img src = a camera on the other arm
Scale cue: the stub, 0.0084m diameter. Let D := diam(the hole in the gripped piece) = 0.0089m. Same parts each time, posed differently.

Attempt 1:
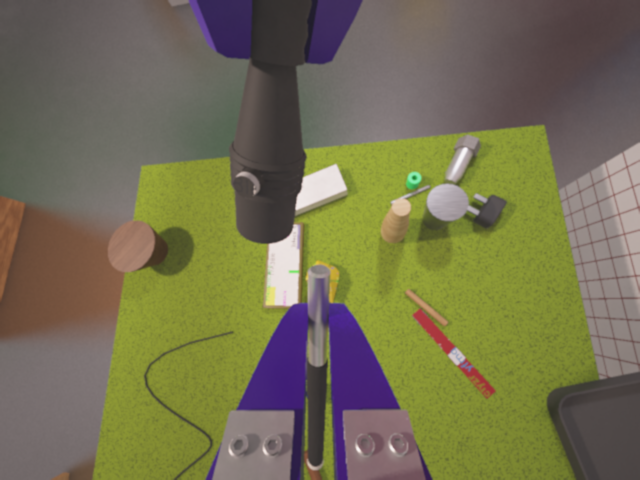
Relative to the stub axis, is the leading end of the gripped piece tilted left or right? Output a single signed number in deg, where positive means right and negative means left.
-7

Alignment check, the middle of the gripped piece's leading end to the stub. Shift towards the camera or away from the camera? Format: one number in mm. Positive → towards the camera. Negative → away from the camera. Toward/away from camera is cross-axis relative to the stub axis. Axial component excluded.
4.8
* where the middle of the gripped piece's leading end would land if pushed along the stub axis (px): [268, 264]

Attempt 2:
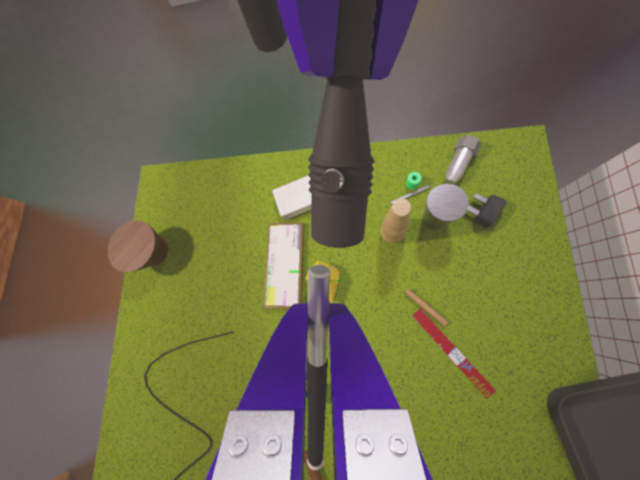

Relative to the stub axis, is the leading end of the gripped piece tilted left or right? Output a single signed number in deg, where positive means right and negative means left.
0

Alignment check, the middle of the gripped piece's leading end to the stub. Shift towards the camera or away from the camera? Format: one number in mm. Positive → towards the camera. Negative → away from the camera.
6.1
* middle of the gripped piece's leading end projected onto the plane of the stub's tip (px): [336, 261]

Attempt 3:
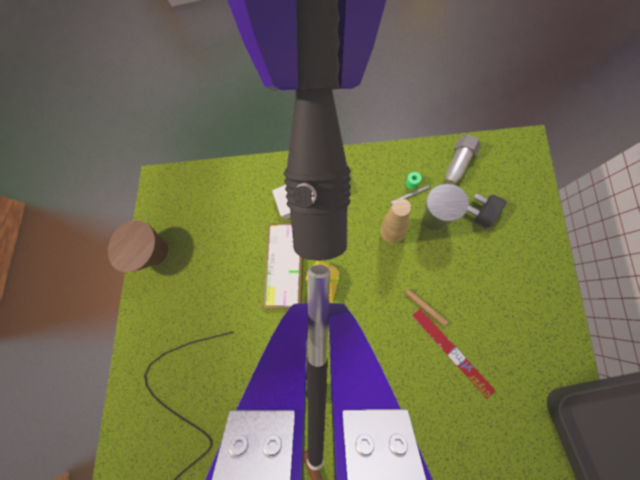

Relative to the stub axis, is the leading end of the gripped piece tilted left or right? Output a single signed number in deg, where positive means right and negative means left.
3

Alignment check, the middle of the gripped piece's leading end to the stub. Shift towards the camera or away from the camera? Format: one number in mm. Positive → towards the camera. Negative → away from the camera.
2.4
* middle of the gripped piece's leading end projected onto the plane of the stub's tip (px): [319, 265]
